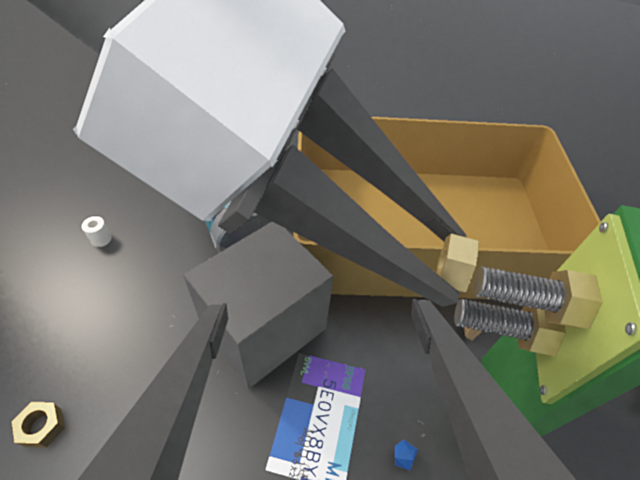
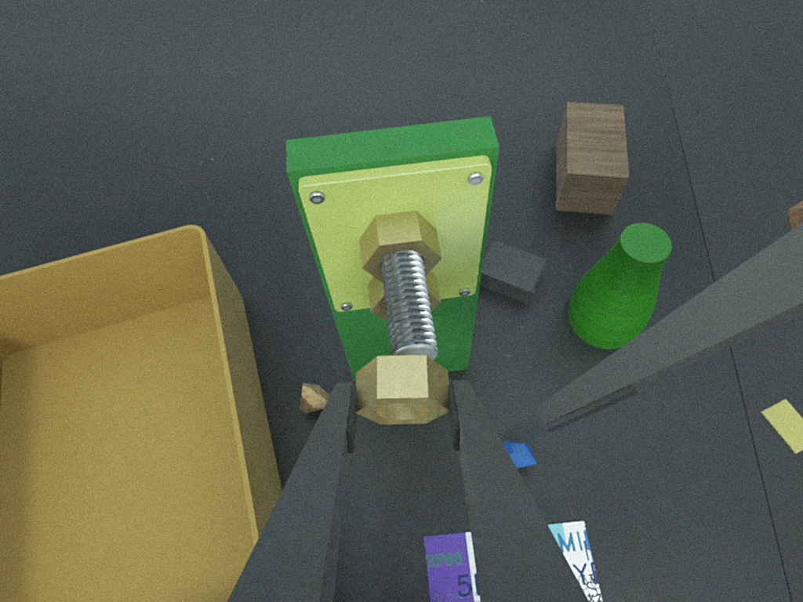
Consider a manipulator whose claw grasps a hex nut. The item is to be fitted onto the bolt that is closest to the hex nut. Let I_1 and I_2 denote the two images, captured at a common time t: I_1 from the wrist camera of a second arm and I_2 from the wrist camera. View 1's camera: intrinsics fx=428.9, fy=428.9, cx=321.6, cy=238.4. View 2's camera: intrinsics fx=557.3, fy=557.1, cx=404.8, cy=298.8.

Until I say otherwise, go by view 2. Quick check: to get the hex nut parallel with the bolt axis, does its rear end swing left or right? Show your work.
Leading end at [402, 370]
10 mm back along its center line: [402, 400]
If it were straight, that would be at [405, 400]
The difference has a component of 3.2 px left
At about 3.19 px/mm, that's 3.2 / 3.19 = 1.0 mm
Its rear end leans asin(1.0 / 10) = 6° that way, so its leading end points right
=> Right
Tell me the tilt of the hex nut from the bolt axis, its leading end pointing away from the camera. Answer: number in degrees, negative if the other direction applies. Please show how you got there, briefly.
If it were straight, the hex nut would be seen about 67° from end-on
It's seen about 68° from end-on
Its rear end leans 68 - 67 = 1° away from the camera, so its leading end points towards the camera
=> -1
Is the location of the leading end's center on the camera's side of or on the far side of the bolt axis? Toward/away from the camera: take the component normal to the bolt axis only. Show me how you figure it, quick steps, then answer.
View 2: leading end at [402, 370], bolt at [415, 357]
View 1: leading end at [469, 267], bolt at [478, 281]
Let g be the gap along the axis, d the offset away from view 2's camera, and s the offset to the right in view 2
s ≈ -4.9 mm
In view 2 it looks 3.8 mm out along the axis: 0.91 g + 0.41 d + 0.01 s = 3.8
In view 1 it looks -5.9 mm across the axis (down is positive): 0.6 d + 0.8 s = -5.9
Solving: g = 5.7 mm, d = -3.3 mm
=> Camera's side
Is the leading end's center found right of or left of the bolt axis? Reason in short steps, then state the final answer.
Leading end at [402, 370], bolt at [415, 357]
Gap along the axis ≈ 5.7 mm
Pushed straight on, it lands at [400, 354]
Its miss has a component of 14.7 px left
Scale that way ≈ 3.03 px/mm
Offset = 14.7 / 3.03 = 4.9 mm
=> Left
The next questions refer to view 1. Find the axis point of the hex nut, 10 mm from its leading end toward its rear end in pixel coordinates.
[449, 262]
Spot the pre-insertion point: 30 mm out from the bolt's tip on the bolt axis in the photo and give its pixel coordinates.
[418, 269]
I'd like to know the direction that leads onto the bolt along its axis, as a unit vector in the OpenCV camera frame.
[0.98, 0.19, -0.07]
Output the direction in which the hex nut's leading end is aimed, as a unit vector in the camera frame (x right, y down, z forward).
[0.96, 0.26, -0.14]
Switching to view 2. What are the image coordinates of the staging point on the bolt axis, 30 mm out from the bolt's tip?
[427, 446]
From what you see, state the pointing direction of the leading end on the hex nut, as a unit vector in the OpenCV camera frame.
[-0.02, -0.87, 0.49]
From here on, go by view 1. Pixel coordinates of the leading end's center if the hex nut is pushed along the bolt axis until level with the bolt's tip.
[480, 269]
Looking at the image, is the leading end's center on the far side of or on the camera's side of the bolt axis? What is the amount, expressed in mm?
0.4 mm to the far side
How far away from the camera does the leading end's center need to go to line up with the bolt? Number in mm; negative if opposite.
-0.4
